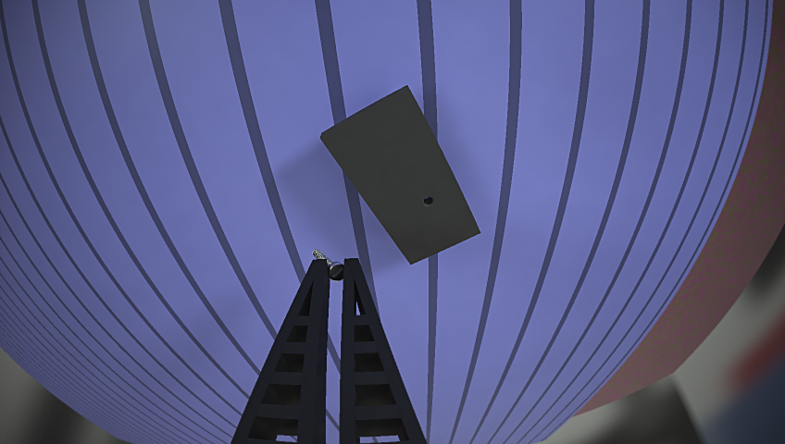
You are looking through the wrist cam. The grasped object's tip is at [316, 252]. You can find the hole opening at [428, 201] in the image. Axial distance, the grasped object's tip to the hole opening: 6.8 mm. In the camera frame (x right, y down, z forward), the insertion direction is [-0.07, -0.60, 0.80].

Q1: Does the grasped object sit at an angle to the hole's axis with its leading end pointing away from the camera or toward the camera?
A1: away
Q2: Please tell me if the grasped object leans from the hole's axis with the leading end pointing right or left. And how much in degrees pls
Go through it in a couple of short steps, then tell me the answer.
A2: Leading end at [316, 252]
20 mm back along its center line: [333, 268]
If it were straight, that would be at [310, 294]
The difference has a component of 25.6 px right
At about 3.13 px/mm, that's 25.6 / 3.13 = 8.2 mm
Its rear end leans asin(8.2 / 20) = 24° that way, so its leading end points left
So: 24 degrees left
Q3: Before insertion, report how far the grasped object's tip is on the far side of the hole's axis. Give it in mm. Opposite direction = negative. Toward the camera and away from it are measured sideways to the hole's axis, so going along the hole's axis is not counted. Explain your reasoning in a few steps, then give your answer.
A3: Leading end at [316, 252], hole at [428, 201]
Gap along the axis ≈ 6.8 mm
Pushed straight in, it lands at [317, 241]
Its miss has a component of 33.9 px away from the camera
Scale that way ≈ 2.22 px/mm
Offset = 33.9 / 2.22 = 15.3 mm
So: 15.3
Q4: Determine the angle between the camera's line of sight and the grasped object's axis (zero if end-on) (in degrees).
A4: 21
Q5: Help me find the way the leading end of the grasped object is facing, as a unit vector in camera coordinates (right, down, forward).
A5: [-0.46, -0.16, 0.87]
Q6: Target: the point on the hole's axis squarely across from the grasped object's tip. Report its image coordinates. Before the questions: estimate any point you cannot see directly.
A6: [432, 212]
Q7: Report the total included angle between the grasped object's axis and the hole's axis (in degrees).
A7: 34
